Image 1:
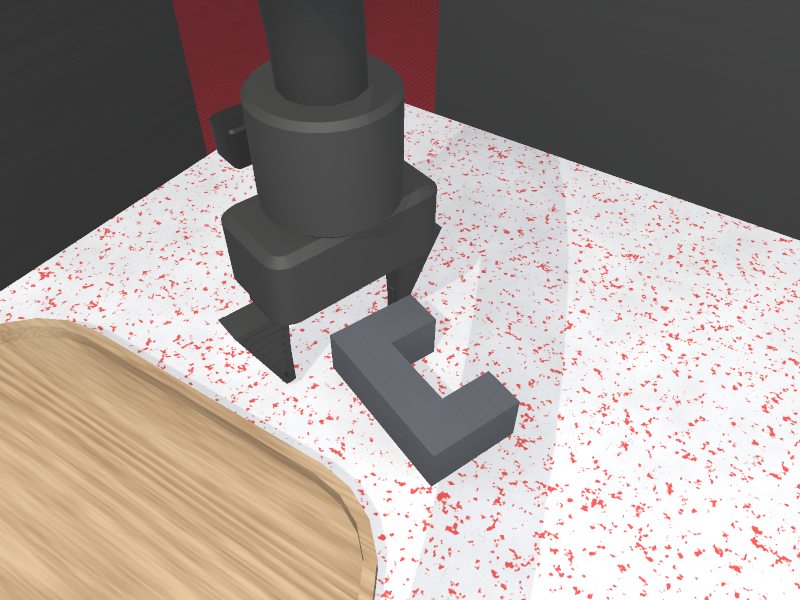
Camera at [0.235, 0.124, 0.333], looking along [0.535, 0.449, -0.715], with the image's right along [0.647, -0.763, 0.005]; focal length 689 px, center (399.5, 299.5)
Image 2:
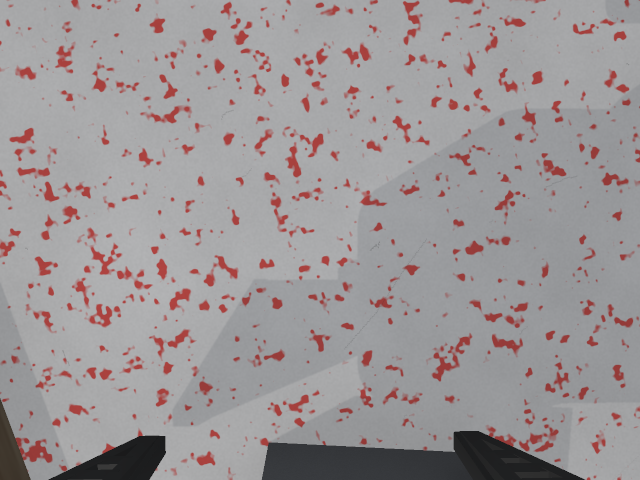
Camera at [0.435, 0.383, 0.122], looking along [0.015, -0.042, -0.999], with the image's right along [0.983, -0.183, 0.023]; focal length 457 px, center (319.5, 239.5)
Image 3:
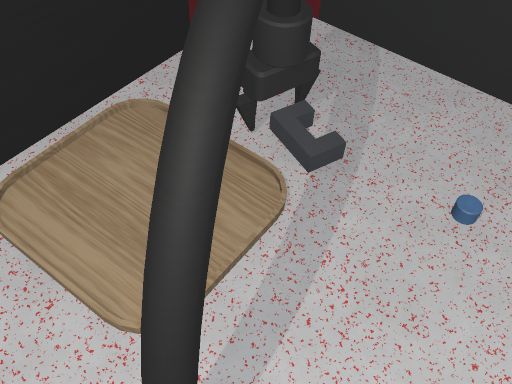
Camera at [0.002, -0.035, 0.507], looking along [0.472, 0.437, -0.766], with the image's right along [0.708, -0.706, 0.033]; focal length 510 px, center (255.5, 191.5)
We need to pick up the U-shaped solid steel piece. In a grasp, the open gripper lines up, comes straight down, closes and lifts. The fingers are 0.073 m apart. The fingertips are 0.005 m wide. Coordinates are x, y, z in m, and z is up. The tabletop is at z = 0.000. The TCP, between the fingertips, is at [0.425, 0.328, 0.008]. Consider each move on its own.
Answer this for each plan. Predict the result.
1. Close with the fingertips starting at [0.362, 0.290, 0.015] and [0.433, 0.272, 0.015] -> It's held firmly, and lifts cleanly.
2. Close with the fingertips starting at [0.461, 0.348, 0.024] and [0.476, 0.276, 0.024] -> It slips out as the fingers close.
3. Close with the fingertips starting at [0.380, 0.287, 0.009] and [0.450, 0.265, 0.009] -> It's held firmly, and lifts cleanly.
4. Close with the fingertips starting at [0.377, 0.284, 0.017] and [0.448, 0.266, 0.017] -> It's held firmly, and lifts cleanly.
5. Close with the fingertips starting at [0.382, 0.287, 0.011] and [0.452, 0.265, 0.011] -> It's held firmly, and lifts cleanly.
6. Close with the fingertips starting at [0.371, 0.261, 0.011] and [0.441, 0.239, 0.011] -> A finger hits the U-shaped solid steel piece on the way in.
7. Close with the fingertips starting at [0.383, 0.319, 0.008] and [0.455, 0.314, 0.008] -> A finger hits the U-shaped solid steel piece on the way in.
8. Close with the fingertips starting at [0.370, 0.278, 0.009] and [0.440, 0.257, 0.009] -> It's held firmly, and lifts cleanly.
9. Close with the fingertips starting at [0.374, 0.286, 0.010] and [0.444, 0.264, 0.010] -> It's held firmly, and lifts cleanly.
